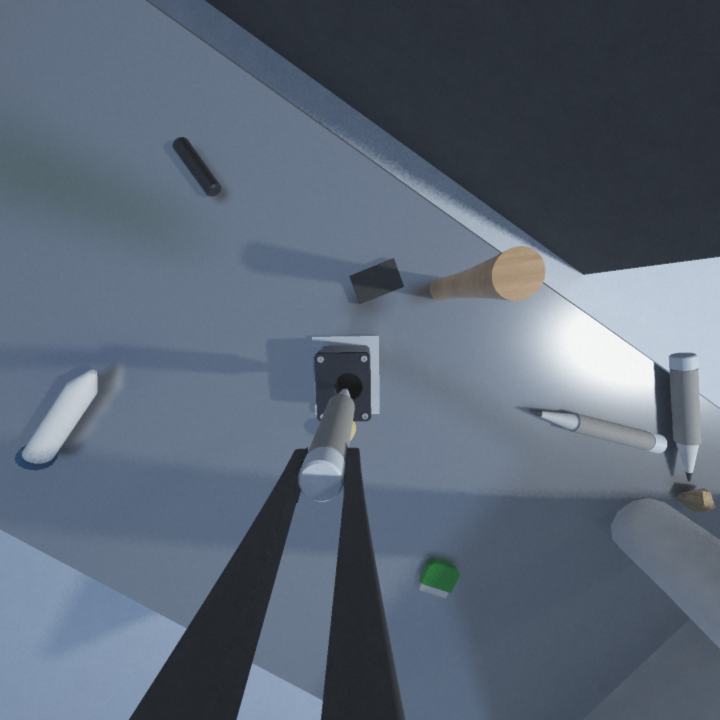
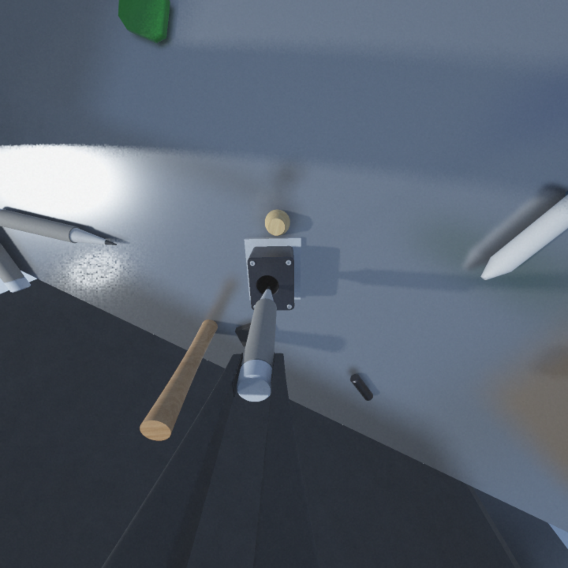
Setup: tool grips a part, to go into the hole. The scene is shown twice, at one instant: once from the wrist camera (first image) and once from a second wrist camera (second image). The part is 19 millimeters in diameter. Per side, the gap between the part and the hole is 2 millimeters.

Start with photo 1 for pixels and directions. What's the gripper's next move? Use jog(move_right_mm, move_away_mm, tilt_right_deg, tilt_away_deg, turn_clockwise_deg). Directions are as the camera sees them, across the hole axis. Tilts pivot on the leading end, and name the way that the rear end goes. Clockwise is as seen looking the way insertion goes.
jog(1.5, -0.4, 1, -1, 0)
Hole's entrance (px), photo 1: (348, 387)
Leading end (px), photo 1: (346, 388)
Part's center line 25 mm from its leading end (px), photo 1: (343, 397)
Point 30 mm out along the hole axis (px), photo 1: (345, 398)
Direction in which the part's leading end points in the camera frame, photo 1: [0.04, -0.20, 0.98]
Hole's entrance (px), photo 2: (267, 286)
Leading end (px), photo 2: (268, 287)
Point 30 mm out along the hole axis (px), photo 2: (265, 299)
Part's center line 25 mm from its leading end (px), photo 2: (267, 298)
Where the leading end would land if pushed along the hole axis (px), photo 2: (269, 286)
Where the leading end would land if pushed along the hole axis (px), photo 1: (346, 387)
